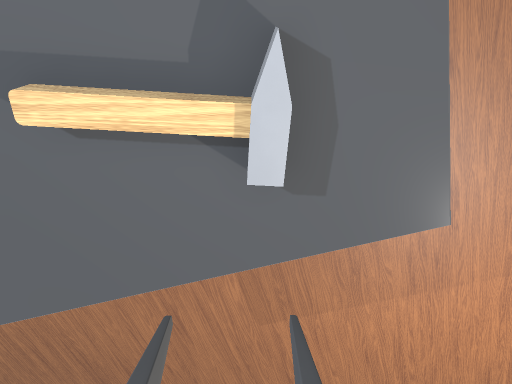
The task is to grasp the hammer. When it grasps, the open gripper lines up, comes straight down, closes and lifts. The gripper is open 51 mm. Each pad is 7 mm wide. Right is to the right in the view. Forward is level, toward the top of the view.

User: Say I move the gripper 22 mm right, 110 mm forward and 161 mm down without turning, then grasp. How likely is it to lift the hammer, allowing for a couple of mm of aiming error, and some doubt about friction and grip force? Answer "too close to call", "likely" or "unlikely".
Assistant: unlikely

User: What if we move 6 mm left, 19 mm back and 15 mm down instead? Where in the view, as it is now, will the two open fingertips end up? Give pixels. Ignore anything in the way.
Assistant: (171, 322) and (273, 322)

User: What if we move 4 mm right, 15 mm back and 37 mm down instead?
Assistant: (196, 285) and (288, 285)

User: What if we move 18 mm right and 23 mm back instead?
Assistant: (216, 354) and (325, 353)

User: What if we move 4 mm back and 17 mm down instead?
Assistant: (180, 296) and (285, 296)
